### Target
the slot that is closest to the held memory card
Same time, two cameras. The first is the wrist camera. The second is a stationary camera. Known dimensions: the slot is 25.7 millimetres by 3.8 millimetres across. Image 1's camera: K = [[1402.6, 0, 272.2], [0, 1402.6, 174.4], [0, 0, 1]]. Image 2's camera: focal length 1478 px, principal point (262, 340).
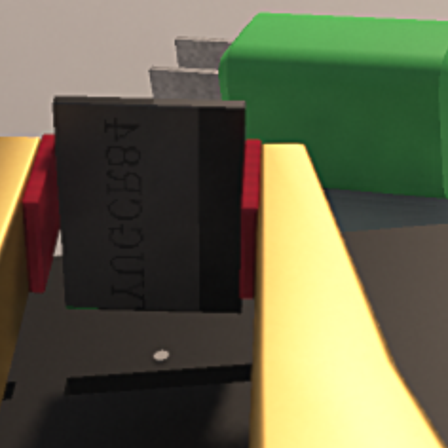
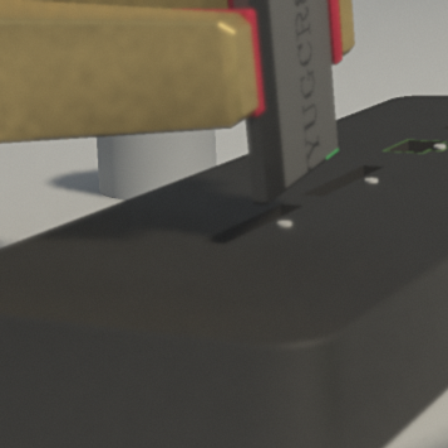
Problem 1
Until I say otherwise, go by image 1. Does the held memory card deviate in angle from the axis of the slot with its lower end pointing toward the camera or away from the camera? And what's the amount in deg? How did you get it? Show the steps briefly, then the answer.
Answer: If it were straight, the held memory card would be seen about 55° from end-on
It's seen about 53° from end-on
Its top leans 55 - 53 = 2° toward the camera, so its lower end points away from the camera
Answer: 2 degrees away
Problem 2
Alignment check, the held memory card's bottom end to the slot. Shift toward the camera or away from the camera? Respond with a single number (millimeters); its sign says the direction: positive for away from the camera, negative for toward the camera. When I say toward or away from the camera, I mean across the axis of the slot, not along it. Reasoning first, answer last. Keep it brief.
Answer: Image 1: lower end at (154, 307), slot at (158, 379)
Image 2: lower end at (297, 177), slot at (254, 222)
Let g be the gap along the axis, d the offset away from image 1's camera, and s the offset to the right in image 1
s ≈ 1.2 mm
In image 1 it looks 9.6 mm out along the axis: 0.79 g + 0.62 d = 9.6
In image 2 it looks 6.2 mm across the axis (right is positive): 0.96 d - 0.27 s = 6.2
Solving: g = 6.8 mm, d = 6.8 mm
Answer: -6.8
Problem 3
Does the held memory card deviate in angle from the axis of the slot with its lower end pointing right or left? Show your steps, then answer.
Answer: Lower end at (154, 307)
30 mm back along its center line: (149, 115)
If it were straight, that would be at (118, 115)
The difference has a component of 30.7 px right
At about 8.0 px/mm, that's 30.7 / 8.0 = 3.8 mm
Its top leans asin(3.8 / 30) = 7° that way, so its lower end points left
Answer: left
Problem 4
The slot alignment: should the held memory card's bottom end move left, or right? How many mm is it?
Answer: 1.2 mm left
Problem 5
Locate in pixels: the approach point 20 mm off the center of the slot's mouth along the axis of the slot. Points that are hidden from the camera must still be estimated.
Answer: (135, 257)
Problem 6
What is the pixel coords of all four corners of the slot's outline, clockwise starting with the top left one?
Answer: (66, 377), (254, 363), (253, 381), (63, 395)
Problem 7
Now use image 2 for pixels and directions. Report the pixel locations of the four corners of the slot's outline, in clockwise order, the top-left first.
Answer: (200, 241), (281, 203), (304, 205), (225, 243)
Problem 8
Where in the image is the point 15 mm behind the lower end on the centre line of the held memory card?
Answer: (288, 70)
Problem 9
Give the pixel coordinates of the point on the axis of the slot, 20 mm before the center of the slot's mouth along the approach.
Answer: (250, 80)
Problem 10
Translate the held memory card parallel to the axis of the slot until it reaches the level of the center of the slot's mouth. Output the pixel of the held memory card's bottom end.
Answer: (298, 226)
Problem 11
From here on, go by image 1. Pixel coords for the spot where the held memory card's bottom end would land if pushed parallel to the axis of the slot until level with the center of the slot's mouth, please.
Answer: (161, 347)
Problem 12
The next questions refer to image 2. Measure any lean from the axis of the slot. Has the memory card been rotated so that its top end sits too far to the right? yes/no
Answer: no
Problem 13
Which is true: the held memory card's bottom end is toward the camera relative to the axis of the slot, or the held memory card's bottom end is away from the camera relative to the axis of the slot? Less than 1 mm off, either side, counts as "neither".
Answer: toward
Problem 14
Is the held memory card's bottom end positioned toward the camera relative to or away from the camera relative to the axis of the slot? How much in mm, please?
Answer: 2.9 mm toward
